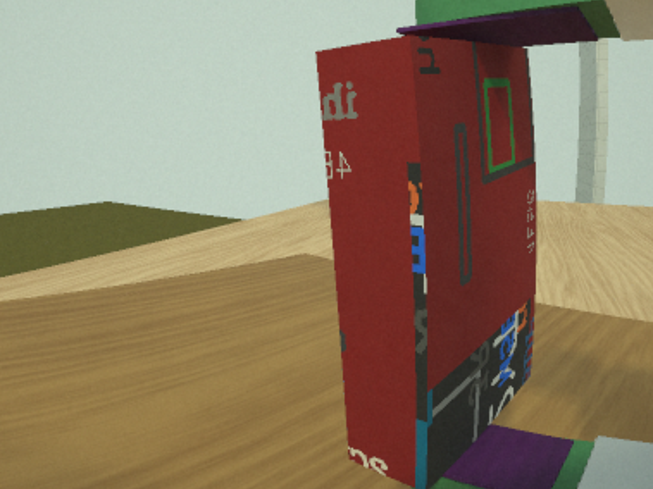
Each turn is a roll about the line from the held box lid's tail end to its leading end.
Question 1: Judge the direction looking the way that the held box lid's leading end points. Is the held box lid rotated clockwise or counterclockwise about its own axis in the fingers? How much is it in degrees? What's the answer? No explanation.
Counterclockwise, 8°

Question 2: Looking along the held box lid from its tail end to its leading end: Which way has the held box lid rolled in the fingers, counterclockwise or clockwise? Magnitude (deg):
Counterclockwise, 8°

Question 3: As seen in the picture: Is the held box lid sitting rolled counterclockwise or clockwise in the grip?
Counterclockwise
